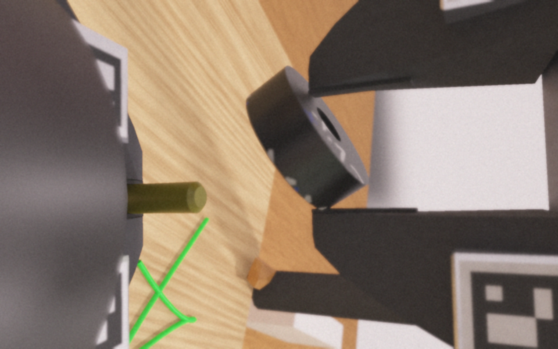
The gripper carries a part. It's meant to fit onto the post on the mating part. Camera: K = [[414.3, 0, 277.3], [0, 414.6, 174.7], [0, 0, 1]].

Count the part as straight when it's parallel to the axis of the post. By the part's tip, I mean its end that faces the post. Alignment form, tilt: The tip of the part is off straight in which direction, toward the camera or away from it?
The tip is off straight by 3° toward the camera.
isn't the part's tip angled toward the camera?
yes
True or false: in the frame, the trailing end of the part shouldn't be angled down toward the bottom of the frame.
False
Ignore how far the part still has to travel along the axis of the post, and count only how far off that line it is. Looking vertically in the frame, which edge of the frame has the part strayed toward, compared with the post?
The top edge
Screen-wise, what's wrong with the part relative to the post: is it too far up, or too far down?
It's too far up on the screen.
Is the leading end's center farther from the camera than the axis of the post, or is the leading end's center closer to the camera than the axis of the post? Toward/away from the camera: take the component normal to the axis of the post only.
farther
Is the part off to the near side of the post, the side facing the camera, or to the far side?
far
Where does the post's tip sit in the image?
(200, 197)
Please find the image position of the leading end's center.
(289, 151)
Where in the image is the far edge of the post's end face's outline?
(207, 196)
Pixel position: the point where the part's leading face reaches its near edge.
(261, 147)
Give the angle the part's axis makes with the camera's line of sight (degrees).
75°
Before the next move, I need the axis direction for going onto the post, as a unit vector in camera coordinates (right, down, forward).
[-0.91, 0.04, 0.41]
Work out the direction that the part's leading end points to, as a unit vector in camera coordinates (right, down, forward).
[-0.78, 0.54, 0.32]
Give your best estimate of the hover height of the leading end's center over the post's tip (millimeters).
17.9 mm
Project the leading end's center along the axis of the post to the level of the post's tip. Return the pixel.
(221, 156)
